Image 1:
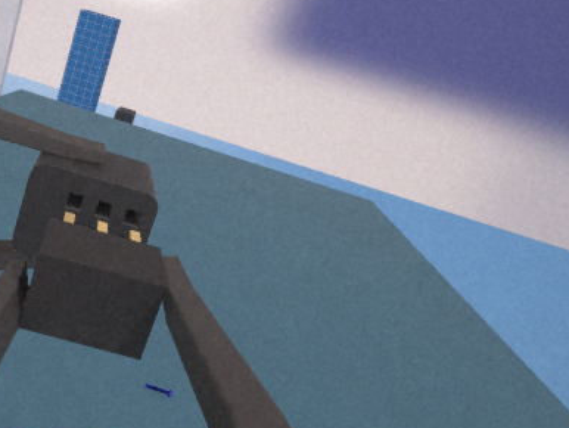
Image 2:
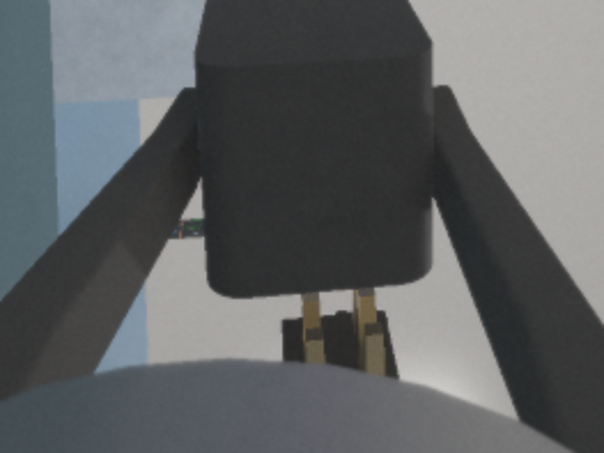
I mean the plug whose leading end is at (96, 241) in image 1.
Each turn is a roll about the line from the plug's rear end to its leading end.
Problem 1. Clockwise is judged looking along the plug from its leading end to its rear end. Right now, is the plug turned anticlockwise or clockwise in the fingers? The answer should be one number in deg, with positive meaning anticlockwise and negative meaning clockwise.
+18
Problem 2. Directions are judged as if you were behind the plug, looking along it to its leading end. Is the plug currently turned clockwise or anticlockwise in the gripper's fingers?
Clockwise
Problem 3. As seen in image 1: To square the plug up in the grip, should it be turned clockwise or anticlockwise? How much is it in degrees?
Anticlockwise, 18 degrees
